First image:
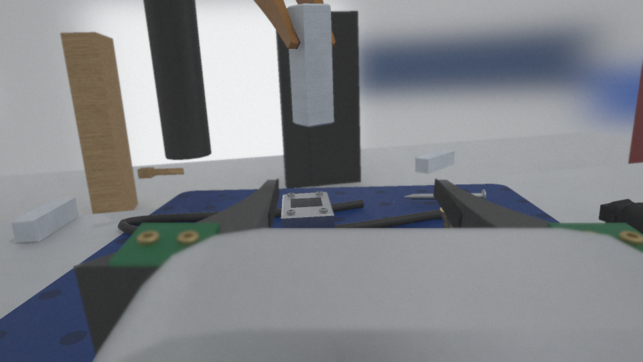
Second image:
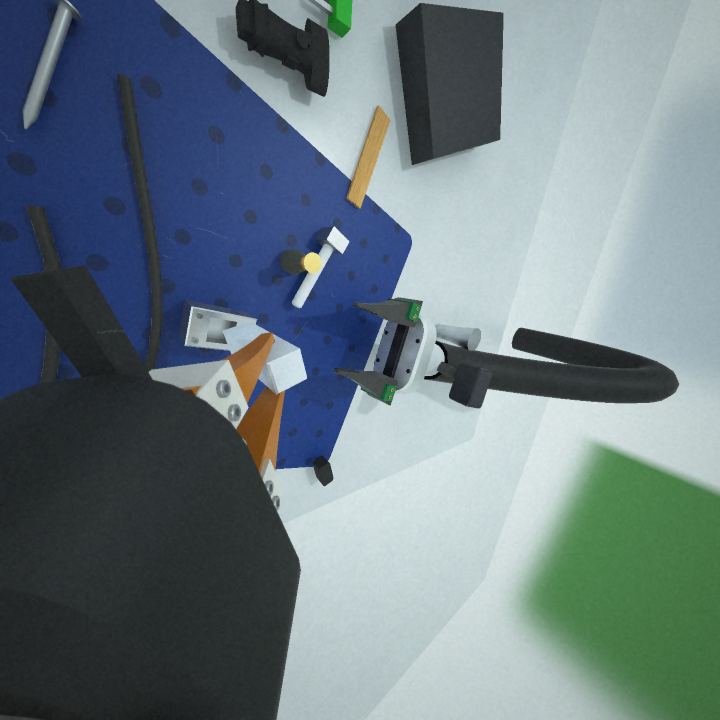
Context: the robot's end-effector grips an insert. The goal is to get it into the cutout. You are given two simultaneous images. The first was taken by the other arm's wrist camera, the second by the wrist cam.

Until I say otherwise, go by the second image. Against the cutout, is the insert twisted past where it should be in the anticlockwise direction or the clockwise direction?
anticlockwise
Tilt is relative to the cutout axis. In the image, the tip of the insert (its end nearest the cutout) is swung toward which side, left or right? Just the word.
left
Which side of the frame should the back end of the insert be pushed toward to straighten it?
Left
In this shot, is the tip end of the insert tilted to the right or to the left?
It's tilted to the left.
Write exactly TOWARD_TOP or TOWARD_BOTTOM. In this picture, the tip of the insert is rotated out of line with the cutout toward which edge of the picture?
TOWARD_TOP
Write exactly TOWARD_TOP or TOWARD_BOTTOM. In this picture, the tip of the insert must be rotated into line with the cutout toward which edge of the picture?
TOWARD_BOTTOM
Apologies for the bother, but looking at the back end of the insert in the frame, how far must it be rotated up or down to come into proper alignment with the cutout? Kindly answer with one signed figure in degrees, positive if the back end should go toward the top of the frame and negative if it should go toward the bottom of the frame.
+2°
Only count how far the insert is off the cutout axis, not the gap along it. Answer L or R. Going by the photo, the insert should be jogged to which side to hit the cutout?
L
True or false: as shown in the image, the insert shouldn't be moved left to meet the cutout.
False
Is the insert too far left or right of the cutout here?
right
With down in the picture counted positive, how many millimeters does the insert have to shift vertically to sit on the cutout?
6 mm
